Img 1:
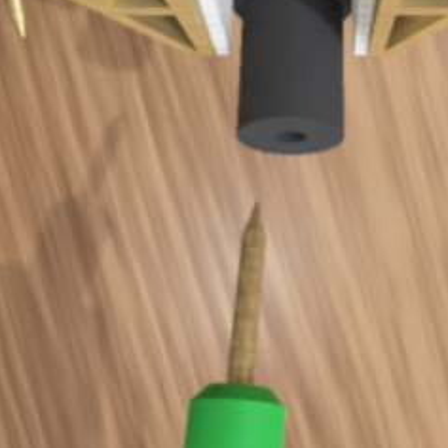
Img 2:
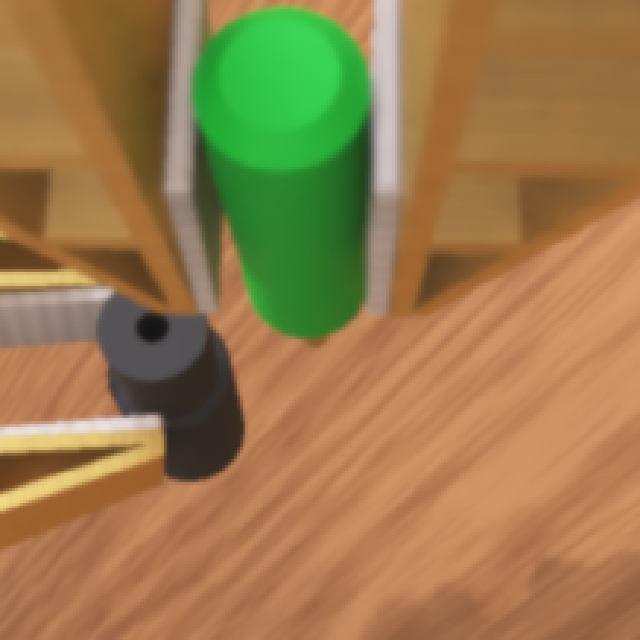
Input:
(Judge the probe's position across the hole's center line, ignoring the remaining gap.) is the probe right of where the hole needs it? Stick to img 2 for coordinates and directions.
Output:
yes

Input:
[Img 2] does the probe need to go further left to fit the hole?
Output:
yes

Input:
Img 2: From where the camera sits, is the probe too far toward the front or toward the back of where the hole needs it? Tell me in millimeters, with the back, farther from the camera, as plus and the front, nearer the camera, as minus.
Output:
-7.1 mm

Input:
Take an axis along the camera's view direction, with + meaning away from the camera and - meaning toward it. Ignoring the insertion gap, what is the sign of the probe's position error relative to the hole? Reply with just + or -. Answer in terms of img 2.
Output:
-

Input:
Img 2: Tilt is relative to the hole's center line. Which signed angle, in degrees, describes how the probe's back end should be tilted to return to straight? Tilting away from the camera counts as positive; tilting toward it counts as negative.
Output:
+3°

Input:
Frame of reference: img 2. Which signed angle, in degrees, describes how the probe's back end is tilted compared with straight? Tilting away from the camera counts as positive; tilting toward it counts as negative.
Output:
-3°

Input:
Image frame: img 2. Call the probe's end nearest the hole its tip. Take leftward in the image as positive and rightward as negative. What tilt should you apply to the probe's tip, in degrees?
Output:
2°

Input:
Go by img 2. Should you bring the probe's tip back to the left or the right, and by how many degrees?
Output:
The left, 2°

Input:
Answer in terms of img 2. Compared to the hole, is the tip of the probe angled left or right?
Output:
Right.
